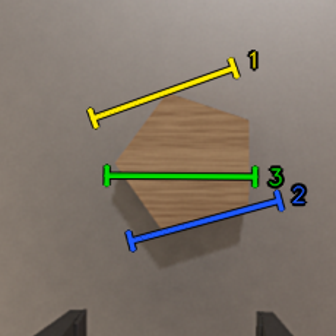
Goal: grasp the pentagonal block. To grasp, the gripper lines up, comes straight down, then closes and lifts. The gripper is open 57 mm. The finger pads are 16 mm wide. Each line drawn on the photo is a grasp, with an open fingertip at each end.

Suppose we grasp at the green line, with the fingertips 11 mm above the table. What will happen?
It's held firmly, and lifts cleanly.
